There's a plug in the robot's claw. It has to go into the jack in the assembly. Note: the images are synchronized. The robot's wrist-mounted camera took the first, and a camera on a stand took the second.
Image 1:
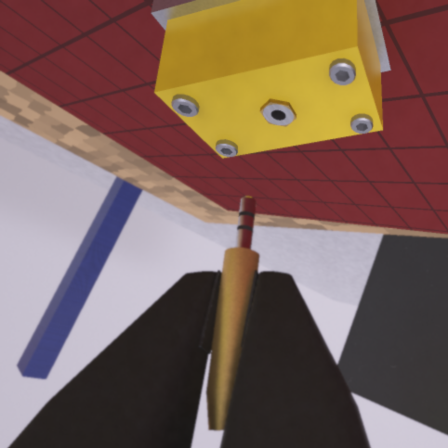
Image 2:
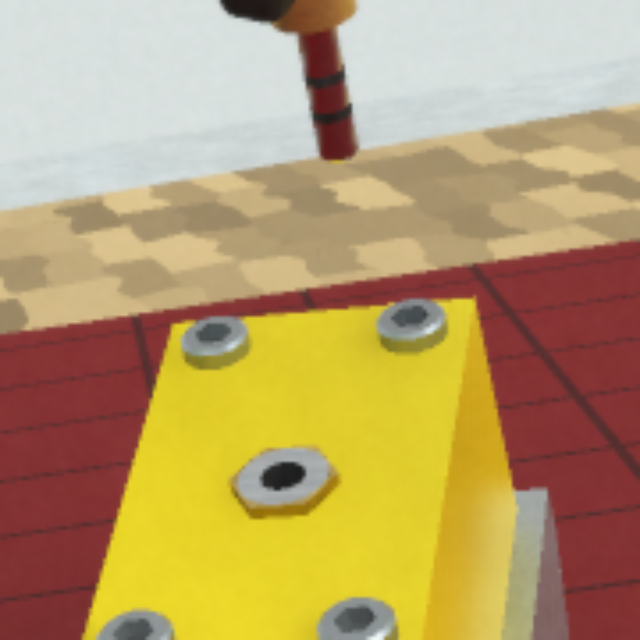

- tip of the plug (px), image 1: [248, 198]
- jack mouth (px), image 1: [278, 115]
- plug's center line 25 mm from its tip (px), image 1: [236, 301]
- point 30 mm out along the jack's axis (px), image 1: [272, 207]
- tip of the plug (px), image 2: [339, 155]
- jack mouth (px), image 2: [283, 476]
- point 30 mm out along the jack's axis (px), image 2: [216, 204]
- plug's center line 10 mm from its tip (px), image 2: [320, 54]
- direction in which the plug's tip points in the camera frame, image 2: [0.21, 0.85, 0.48]
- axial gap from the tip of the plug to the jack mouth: 33.8 mm
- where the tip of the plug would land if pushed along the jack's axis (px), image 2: [408, 468]
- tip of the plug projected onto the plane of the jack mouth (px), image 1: [258, 84]

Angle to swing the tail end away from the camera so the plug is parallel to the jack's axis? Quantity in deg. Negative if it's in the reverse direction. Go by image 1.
0.7

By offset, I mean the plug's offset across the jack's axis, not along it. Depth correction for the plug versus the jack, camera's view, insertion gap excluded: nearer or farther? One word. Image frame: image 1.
farther

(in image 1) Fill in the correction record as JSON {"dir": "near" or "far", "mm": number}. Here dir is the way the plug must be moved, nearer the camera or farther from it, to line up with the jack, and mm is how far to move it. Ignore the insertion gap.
{"dir": "far", "mm": 10.2}

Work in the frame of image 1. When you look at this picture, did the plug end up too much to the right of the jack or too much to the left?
left

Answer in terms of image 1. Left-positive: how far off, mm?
5.9 mm

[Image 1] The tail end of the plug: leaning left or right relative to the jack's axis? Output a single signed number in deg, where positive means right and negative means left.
-1.6

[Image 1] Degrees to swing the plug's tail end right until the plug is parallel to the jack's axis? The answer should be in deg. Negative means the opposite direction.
1.6

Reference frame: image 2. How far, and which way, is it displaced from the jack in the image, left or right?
11.4 mm right

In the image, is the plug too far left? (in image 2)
No
